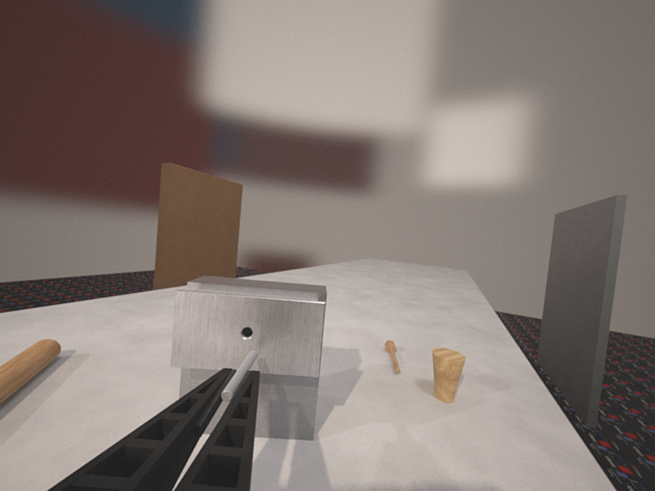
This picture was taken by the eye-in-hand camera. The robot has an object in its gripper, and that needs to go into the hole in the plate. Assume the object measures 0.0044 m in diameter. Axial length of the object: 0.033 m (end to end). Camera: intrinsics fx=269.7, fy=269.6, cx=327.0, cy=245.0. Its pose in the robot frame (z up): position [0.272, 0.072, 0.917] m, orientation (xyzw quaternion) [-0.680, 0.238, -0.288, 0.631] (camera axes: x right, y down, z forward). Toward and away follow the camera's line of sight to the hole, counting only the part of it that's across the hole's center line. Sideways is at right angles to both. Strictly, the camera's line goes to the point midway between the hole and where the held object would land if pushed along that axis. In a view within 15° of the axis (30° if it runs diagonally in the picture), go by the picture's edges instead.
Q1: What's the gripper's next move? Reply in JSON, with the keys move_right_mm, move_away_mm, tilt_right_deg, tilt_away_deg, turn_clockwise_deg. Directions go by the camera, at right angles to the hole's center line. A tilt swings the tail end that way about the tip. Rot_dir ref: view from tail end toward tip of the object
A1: {"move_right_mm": -8.4, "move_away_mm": -4.0, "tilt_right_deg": 3, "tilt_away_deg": -2, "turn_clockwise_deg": 0}
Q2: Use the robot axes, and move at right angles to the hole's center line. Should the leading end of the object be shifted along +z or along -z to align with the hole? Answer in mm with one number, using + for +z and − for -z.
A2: 7
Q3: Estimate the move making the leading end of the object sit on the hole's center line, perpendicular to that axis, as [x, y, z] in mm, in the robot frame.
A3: [-4.3, 3.8, 7.3]
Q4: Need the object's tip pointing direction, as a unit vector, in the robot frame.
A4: [0.71, 0.71, 0.02]
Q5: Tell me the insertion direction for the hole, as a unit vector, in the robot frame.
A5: [0.66, 0.75, 0.00]
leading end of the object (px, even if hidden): x=253, y=354
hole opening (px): x=246, y=333
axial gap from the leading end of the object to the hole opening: 7 mm
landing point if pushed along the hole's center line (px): x=257, y=348
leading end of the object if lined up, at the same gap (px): x=242, y=338
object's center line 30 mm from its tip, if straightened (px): x=234, y=390
